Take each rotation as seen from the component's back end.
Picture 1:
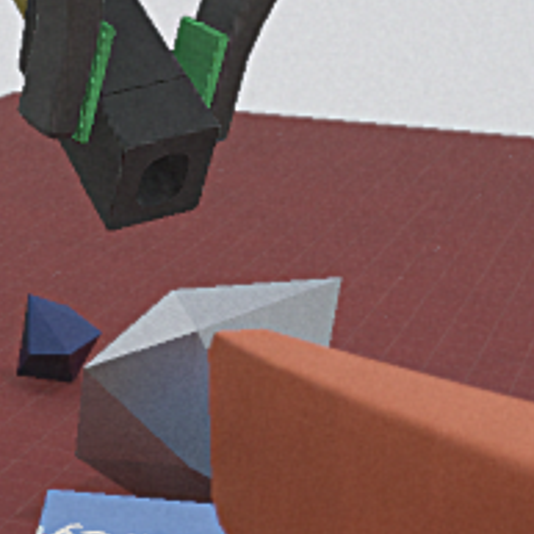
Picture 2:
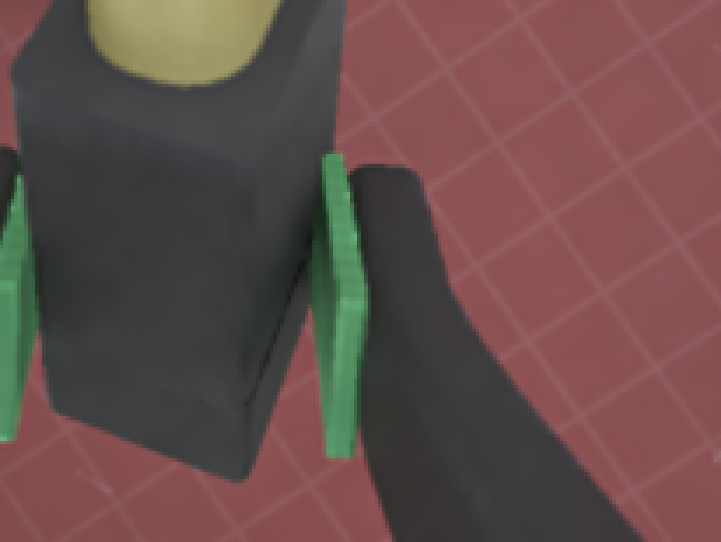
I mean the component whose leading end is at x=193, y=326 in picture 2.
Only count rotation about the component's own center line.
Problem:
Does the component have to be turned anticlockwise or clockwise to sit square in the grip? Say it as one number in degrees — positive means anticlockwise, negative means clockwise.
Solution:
19
